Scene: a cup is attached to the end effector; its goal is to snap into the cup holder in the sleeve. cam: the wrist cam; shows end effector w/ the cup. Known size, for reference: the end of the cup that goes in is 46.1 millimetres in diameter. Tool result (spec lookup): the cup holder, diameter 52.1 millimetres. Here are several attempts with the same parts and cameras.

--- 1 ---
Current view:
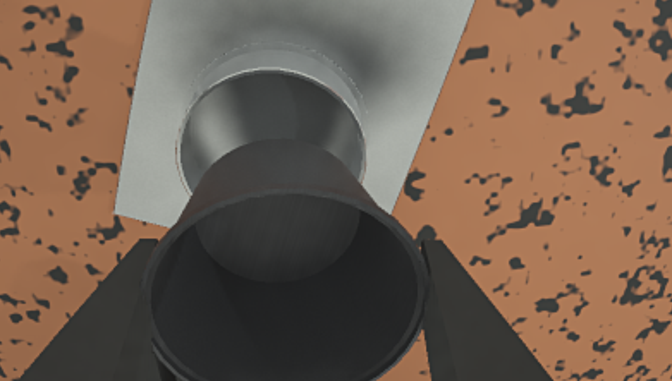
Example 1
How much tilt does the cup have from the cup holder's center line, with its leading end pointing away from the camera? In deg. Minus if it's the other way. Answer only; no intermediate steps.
-1
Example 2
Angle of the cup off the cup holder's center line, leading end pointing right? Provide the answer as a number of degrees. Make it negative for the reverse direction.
-5
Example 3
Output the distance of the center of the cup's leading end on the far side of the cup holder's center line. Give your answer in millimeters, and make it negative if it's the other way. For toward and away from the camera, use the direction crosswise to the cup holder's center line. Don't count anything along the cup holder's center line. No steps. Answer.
+7.7
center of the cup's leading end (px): (277, 216)
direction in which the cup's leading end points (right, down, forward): [-0.09, -0.49, 0.87]

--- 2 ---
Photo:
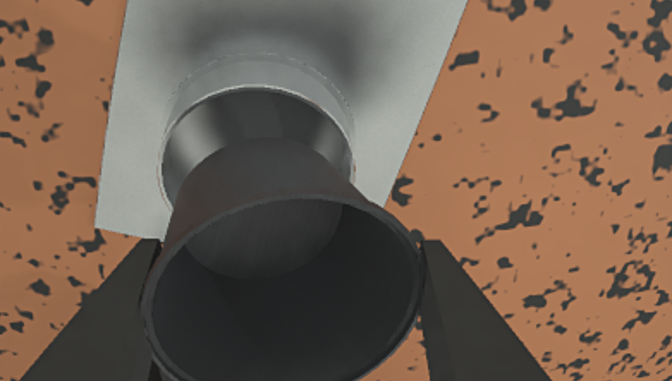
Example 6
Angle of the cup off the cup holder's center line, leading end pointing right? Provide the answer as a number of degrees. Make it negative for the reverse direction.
-9
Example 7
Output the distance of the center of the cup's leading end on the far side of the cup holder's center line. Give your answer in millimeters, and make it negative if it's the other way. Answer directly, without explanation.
+5.1
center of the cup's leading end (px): (260, 213)
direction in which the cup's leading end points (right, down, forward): [-0.21, -0.52, 0.83]

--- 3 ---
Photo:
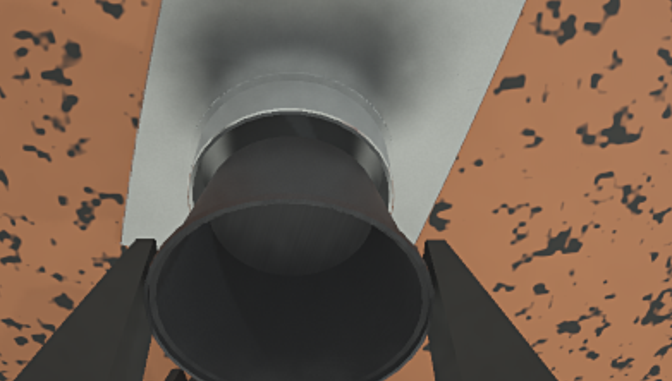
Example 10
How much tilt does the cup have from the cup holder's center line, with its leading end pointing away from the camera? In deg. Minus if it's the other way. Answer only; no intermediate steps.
0
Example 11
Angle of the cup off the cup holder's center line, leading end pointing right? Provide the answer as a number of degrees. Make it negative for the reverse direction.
0
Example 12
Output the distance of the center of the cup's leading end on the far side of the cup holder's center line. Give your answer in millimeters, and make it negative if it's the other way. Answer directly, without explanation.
+2.8
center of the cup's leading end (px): (291, 211)
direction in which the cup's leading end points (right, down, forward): [-0.01, -0.55, 0.84]
